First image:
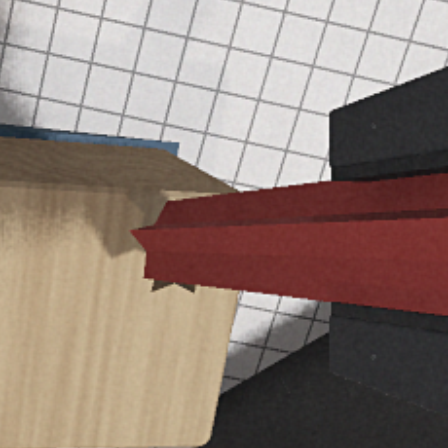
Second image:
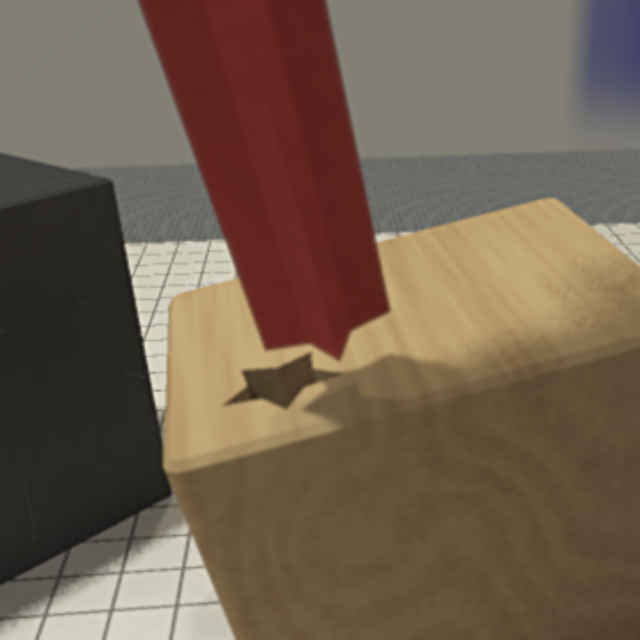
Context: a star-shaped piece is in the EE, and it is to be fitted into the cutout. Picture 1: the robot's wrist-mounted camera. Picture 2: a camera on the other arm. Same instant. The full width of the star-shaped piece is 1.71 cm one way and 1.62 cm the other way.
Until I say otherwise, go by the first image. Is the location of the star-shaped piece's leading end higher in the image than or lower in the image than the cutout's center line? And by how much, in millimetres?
Higher, 8.3 mm
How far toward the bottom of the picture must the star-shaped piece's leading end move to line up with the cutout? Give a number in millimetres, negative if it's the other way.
+8.3
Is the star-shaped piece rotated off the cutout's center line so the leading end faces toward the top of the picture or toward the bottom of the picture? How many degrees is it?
Down, 17.7 degrees
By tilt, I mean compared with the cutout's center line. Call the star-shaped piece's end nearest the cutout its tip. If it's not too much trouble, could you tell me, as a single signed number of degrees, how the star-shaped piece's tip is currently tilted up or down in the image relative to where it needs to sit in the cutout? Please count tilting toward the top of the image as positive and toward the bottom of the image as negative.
-17.7°
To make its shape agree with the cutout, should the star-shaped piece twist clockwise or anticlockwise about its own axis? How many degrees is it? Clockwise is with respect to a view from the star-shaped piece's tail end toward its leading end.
Clockwise, 2.3 degrees
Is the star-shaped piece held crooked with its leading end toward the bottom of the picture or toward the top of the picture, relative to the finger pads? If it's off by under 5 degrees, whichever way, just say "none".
none
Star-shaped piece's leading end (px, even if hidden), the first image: [165, 243]
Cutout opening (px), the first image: [178, 262]
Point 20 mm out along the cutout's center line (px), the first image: [214, 295]
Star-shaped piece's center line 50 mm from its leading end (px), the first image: [302, 244]
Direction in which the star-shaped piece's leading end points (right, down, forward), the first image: [-0.24, 0.00, 0.97]
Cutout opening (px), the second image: [280, 381]
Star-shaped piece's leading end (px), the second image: [324, 322]
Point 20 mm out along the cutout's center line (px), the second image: [238, 245]
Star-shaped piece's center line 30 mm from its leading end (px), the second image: [263, 107]
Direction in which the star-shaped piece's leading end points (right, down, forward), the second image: [0.12, 0.58, 0.81]
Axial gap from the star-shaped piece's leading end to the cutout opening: 9.8 mm
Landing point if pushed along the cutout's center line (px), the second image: [342, 388]
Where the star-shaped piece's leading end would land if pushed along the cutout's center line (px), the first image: [150, 230]
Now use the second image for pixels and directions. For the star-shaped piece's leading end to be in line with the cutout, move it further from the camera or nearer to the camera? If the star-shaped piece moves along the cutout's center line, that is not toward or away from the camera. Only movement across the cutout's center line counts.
Further
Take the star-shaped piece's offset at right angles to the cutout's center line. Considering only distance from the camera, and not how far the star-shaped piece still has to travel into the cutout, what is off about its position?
It is too close to the camera
